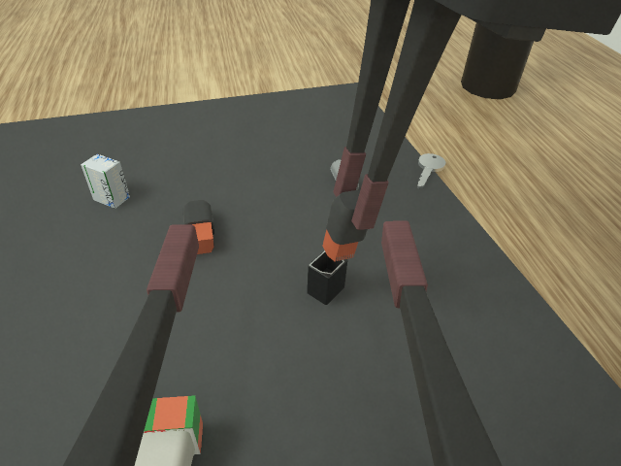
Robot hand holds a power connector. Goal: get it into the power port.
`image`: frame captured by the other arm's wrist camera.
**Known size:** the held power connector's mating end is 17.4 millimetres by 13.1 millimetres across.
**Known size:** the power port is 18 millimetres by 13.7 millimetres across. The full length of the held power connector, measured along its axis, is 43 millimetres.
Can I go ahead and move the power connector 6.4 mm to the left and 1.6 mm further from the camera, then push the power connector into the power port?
No. Tilt the power connector's rear end 7° to the left and 4° further from the camera, pivoting on its tip. Roll it 31° anticlockwise, as seen from its rear end. Then make that move, and slide it straight in.
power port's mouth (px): (328, 262)
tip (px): (339, 251)
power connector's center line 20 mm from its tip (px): (346, 229)
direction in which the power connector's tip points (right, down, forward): [-0.14, 0.67, 0.73]
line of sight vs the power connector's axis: 42°
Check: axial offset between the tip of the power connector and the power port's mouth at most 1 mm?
no
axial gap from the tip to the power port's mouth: 11.7 mm
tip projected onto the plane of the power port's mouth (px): (338, 264)
